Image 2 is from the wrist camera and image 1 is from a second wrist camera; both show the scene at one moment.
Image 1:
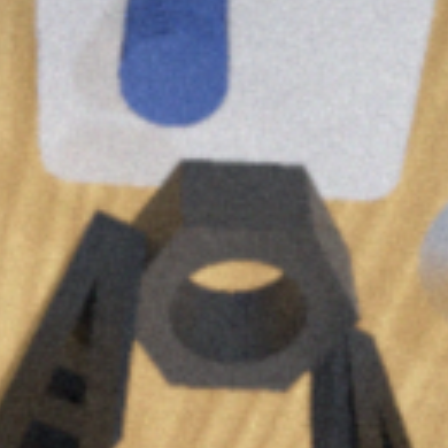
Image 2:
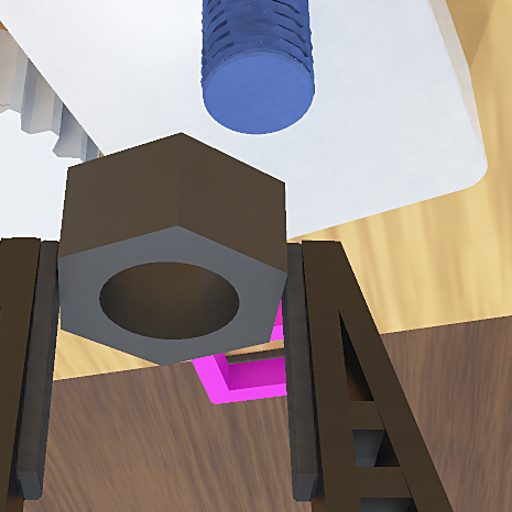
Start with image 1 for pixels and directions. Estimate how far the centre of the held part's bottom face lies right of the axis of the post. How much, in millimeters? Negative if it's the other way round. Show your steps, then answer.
Leading end at (234, 241), post at (173, 84)
Gap along the axis ≈ 17.7 mm
Pushed straight on, it lands at (233, 132)
Its miss has a component of 60.6 px right
Scale that way ≈ 9.54 px/mm
Offset = 60.6 / 9.54 = 6.4 mm
=> +6.4
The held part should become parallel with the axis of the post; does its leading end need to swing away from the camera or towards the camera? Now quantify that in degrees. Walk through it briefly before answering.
Leading end at (234, 241)
10 mm back along its center line: (238, 313)
If it were straight, that would be at (234, 316)
The difference has a component of 2.5 px towards the camera
At about 8.08 px/mm, that's 2.5 / 8.08 = 0.3 mm
Its back end leans asin(0.3 / 10) = 2° that way, so its leading end points away from the camera
=> 2° towards
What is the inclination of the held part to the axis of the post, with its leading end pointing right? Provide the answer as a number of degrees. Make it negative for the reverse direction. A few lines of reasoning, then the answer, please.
Leading end at (234, 241)
10 mm back along its center line: (238, 313)
If it were straight, that would be at (234, 316)
The difference has a component of 3.6 px right
At about 11.27 px/mm, that's 3.6 / 11.27 = 0.3 mm
Its back end leans asin(0.3 / 10) = 2° that way, so its leading end points left
=> -2
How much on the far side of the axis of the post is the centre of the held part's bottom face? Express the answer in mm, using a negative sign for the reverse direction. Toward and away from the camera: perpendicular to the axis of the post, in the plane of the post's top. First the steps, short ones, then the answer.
Image 1: leading end at (234, 241), post at (173, 84)
Image 2: leading end at (173, 211), post at (258, 97)
Let g be the gap along the axis, d the offset away from image 1's camera, and s the offset to the right in image 1
s ≈ 6.4 mm
In image 1 it looks 14.4 mm out along the axis: 0.55 g + 0.83 d - 0.04 s = 14.4
In image 2 it looks 10.0 mm out along the axis: 0.69 g - 0.67 d + 0.29 s = 10.0
Solving: g = 17.6 mm, d = 6.0 mm
=> +6.0
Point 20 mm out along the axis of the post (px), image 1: (166, 207)
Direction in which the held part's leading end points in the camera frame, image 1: [0.08, -0.68, 0.73]
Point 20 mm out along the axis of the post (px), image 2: (263, 247)
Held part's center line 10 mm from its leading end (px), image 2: (169, 300)
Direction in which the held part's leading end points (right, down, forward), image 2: [0.02, -0.85, 0.53]
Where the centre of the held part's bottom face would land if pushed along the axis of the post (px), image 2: (176, 79)
